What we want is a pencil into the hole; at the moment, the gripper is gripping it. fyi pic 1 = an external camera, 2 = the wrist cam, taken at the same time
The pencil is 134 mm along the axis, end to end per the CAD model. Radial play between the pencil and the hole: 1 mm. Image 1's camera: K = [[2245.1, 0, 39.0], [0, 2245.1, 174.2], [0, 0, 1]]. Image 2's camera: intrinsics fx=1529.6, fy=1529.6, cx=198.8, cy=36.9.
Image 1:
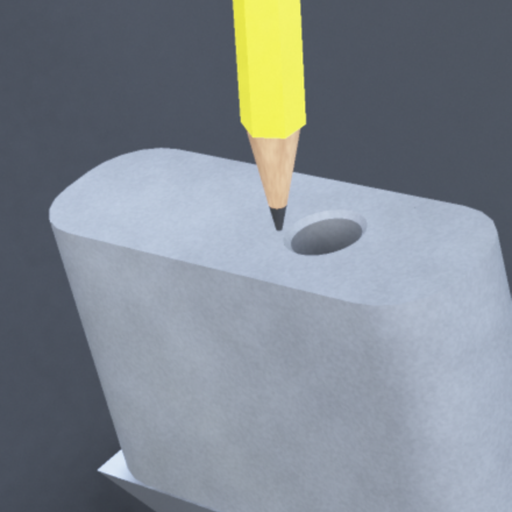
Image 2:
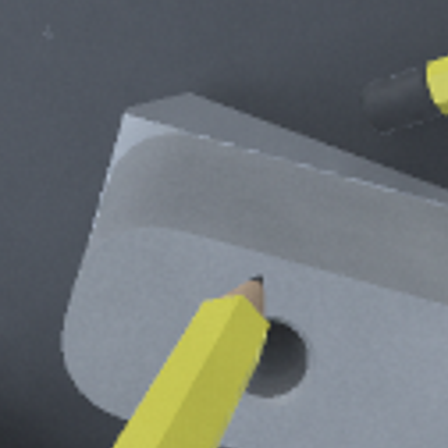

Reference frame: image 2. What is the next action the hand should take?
Tilt the pencil's back end 11° to the right, pivoting on its leading end. Shift the pencil 0.7 mm to the right and 16.7 mm away from the viewer. Then guide it straight in.
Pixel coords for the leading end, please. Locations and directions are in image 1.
(279, 229)
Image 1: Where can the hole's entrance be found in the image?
(325, 232)
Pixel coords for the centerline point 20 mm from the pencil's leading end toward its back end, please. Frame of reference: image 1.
(273, 121)
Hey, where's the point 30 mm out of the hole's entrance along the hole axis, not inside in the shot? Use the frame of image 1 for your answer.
(285, 74)
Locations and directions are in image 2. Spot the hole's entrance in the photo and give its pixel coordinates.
(267, 361)
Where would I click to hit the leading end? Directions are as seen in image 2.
(259, 278)
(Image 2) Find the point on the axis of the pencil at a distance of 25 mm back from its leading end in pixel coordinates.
(222, 346)
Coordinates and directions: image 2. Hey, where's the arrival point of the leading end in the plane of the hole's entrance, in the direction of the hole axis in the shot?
(258, 252)
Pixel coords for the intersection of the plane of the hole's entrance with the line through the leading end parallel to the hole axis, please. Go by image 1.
(294, 288)
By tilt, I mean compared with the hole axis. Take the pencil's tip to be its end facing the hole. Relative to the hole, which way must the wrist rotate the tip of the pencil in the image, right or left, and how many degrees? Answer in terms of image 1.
Right, 9 degrees
